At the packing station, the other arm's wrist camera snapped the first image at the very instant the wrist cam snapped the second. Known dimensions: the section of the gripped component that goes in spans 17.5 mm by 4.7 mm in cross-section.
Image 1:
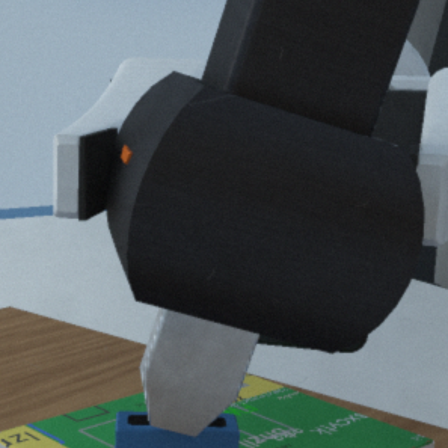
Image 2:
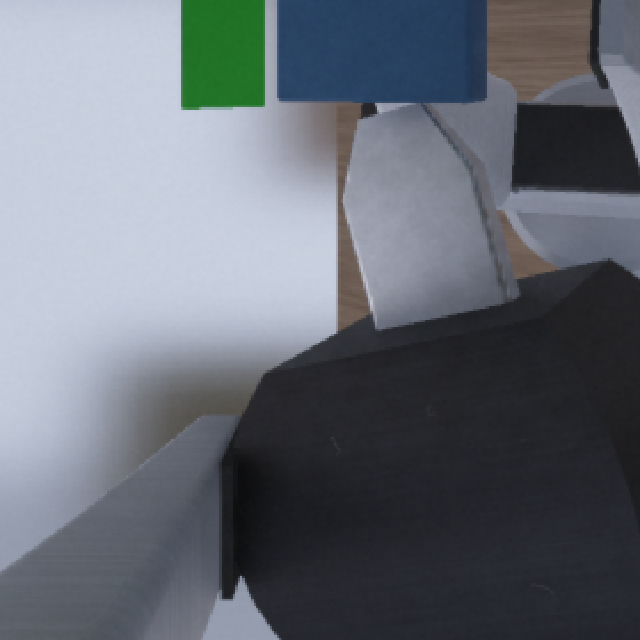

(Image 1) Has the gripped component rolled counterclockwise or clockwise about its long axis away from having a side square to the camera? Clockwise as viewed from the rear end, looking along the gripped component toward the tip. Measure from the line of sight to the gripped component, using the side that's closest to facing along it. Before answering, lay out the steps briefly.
Across its tip, its midline runs from (149,423) to (196,434)
Square to the camera, that would run from (149,420) to (196,437)
So it's rolled about 15° counterclockwise
Answer: counterclockwise
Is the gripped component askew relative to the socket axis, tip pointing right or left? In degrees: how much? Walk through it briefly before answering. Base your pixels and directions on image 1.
Tip at (172,428)
50 mm back along its center line: (265,155)
If it were straight, that would be at (182,142)
The difference has a component of 83.9 px right
At about 6.13 px/mm, that's 83.9 / 6.13 = 13.7 mm
Its rear end leans asin(13.7 / 50) = 16° that way, so its tip points left
Answer: 16° left
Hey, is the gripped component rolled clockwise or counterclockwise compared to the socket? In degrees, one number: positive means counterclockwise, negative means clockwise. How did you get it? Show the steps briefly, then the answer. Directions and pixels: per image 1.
Across its tip, its midline runs from (149,423) to (196,434)
Matched to the socket, that would run from (149,421) to (196,435)
So it's rolled about 7° counterclockwise
Answer: 7
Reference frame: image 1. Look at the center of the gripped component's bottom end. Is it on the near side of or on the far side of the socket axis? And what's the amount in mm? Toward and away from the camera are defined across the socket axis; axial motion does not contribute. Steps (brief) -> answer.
Image 1: tip at (172,428), socket at (176,421)
Image 2: tip at (392,110), socket at (382,101)
Let g be the gap along the axis, d the offset away from image 1's camera, and s the offset to the right in image 1
s ≈ -0.7 mm
In image 1 it looks -1.4 mm out along the axis: 0.93 g + 0.37 d = -1.4
In image 2 it looks 1.1 mm out along the axis: 1.0 g + 0.03 d + 0.01 s = 1.1
Solving: g = 1.3 mm, d = -7.1 mm
Answer: 7.1 mm to the near side
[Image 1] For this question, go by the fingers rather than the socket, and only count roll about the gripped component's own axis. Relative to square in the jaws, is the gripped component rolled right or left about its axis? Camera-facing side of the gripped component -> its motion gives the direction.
right
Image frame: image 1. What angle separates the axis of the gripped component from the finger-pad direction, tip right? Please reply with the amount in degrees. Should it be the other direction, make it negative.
-15
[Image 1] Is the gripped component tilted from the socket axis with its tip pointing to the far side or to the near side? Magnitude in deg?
1° to the near side
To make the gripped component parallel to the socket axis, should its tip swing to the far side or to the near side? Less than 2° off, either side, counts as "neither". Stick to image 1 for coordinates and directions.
neither
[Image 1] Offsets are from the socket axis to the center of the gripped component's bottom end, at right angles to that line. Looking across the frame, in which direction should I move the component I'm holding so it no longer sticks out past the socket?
To the right.
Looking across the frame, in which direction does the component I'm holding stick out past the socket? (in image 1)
To the left.
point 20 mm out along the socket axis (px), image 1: (180,315)
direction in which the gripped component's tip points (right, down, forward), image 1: [-0.30, 0.93, 0.23]
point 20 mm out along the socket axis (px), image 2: (382,279)
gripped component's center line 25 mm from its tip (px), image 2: (448,316)
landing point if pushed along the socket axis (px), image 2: (392,98)
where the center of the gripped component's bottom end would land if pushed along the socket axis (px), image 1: (172,436)
